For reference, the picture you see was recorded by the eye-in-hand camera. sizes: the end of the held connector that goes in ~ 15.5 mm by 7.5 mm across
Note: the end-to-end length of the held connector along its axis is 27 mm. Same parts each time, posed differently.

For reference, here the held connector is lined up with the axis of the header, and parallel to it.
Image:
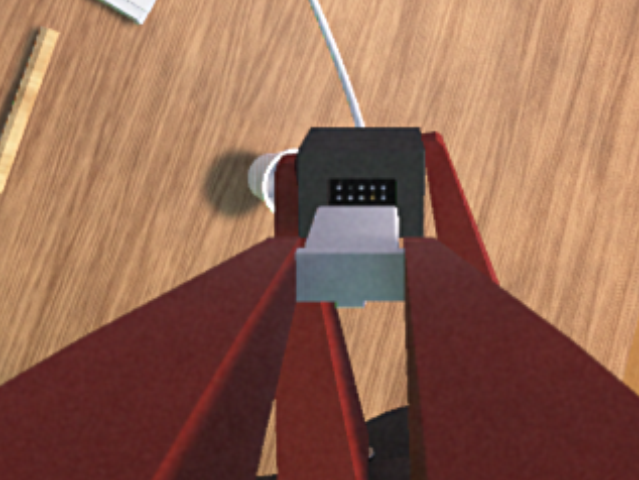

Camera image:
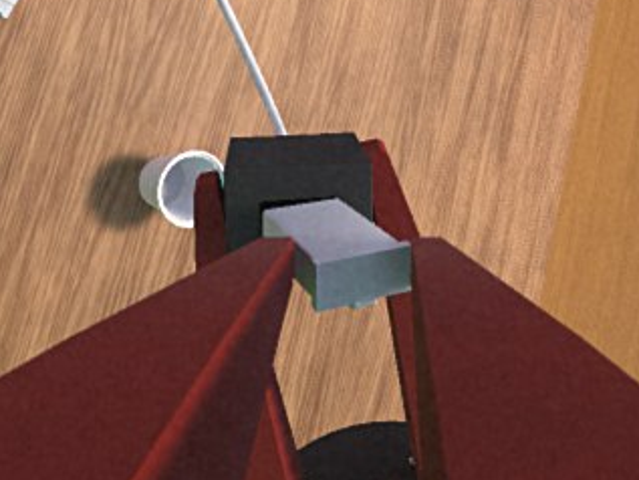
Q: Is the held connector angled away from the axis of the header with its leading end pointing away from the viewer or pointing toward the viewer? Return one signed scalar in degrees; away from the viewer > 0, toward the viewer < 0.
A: -5
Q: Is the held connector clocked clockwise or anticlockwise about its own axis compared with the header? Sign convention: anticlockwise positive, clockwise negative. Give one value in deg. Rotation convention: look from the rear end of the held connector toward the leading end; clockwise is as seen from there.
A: -1
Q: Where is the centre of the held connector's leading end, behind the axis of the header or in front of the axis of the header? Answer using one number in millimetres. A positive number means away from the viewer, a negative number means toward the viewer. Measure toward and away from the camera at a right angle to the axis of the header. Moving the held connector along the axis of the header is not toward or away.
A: 0.0
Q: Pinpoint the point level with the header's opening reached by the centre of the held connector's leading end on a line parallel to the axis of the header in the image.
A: (301, 218)

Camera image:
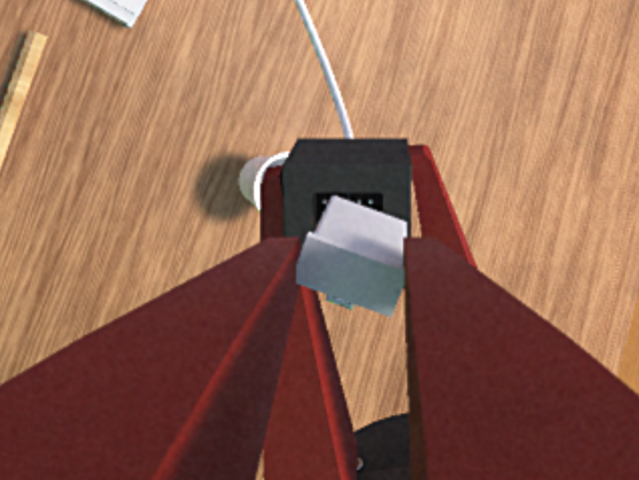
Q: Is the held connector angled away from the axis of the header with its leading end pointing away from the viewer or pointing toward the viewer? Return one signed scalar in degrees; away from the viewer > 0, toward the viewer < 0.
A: 0
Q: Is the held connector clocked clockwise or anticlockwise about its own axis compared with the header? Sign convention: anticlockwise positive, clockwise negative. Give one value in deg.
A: -20
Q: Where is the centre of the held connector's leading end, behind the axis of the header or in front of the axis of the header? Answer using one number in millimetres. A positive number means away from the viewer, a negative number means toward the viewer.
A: -3.3
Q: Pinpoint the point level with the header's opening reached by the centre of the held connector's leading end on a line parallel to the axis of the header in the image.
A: (366, 197)

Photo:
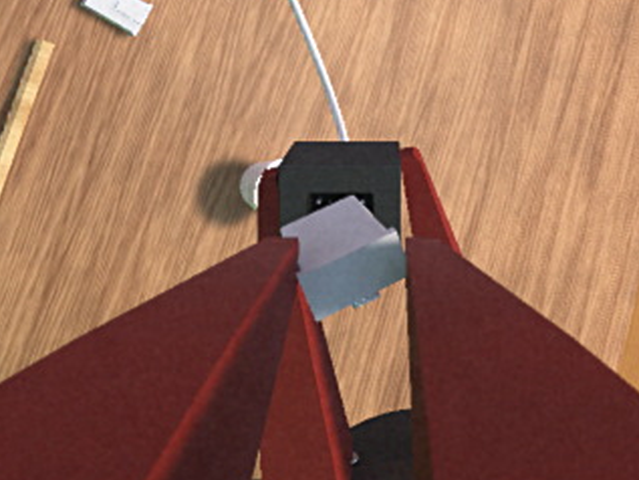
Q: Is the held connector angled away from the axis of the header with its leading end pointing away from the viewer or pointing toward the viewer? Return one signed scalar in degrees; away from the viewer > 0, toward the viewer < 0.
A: +5
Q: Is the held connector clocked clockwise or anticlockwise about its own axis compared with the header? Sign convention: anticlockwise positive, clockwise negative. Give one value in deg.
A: +21
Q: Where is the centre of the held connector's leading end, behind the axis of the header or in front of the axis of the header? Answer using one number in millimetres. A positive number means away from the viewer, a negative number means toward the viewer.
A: -4.0
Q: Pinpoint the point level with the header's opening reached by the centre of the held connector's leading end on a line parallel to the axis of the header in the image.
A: (334, 190)

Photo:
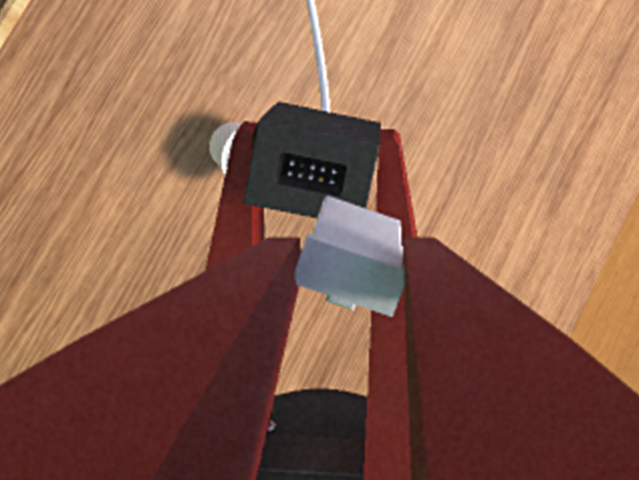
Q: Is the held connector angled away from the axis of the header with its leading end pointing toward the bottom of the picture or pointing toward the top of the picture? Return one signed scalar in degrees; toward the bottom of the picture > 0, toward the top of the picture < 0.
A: 0
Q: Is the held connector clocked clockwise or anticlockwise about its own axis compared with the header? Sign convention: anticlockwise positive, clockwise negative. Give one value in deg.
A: -8
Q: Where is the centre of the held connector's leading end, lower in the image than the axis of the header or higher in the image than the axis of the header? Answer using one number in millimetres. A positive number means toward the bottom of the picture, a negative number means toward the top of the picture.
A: +3.2
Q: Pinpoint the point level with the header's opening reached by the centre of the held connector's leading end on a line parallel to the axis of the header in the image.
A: (362, 187)

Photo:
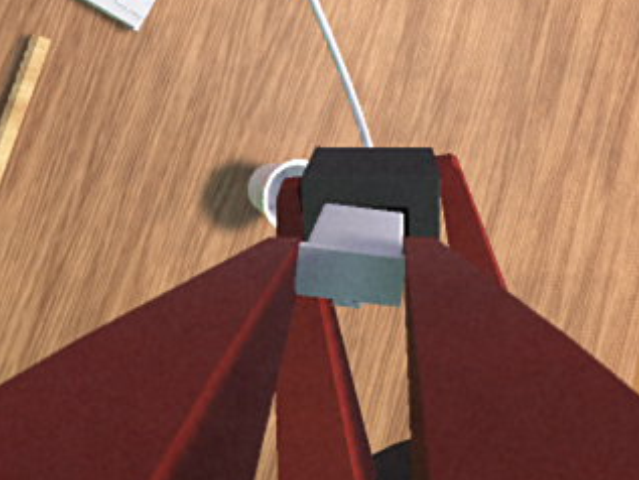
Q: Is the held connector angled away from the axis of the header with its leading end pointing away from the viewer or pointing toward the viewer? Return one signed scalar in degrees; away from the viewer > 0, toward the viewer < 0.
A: 0
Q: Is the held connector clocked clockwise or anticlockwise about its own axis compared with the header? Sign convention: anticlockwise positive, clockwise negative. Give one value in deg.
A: -7
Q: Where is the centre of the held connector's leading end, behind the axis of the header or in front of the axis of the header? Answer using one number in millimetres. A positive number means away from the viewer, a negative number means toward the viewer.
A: -2.1
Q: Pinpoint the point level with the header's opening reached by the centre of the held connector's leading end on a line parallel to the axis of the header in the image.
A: (363, 214)
